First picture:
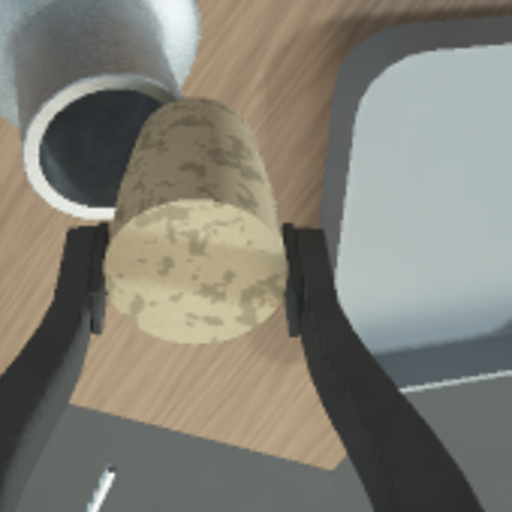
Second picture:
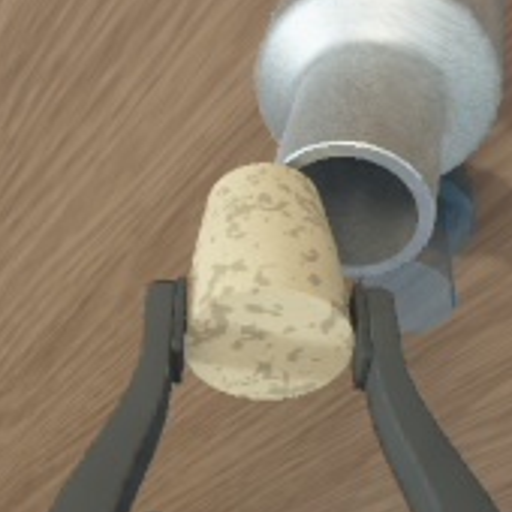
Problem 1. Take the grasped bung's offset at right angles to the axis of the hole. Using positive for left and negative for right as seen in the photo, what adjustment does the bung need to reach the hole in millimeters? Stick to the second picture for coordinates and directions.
-16.0 mm

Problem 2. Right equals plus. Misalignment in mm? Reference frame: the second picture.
-16.0 mm

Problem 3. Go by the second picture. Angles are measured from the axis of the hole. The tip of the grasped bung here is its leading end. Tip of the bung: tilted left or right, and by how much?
Left by 12.9°
